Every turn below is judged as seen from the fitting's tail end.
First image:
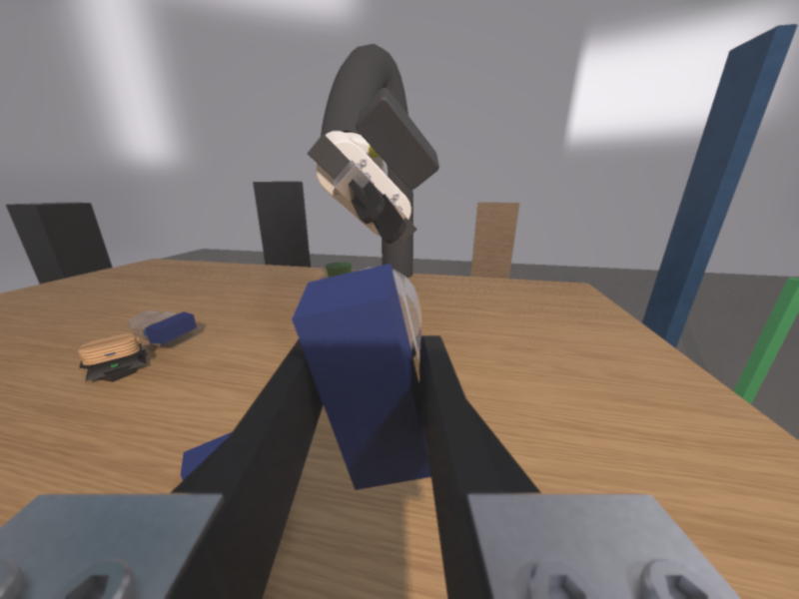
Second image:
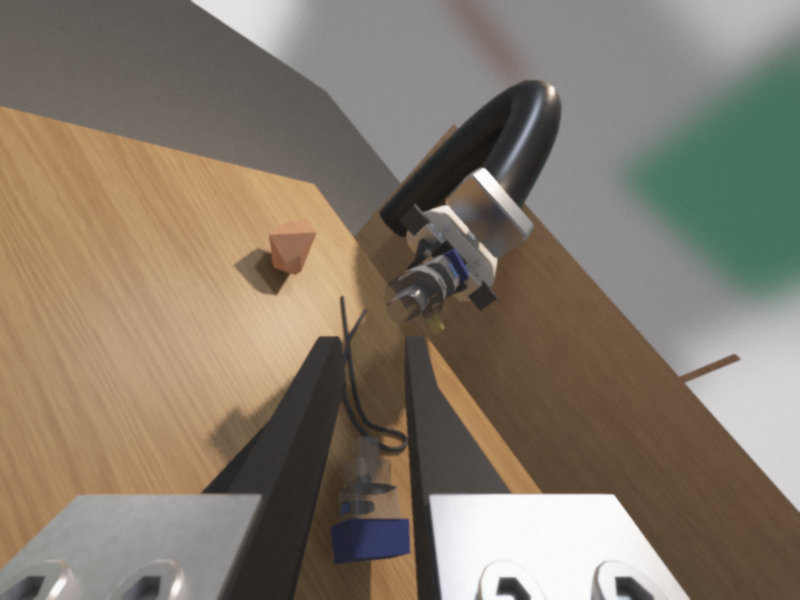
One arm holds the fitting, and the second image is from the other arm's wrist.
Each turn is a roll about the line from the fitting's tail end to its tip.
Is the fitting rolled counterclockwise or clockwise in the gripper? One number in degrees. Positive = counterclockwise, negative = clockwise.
+13
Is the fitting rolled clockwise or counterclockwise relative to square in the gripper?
counterclockwise
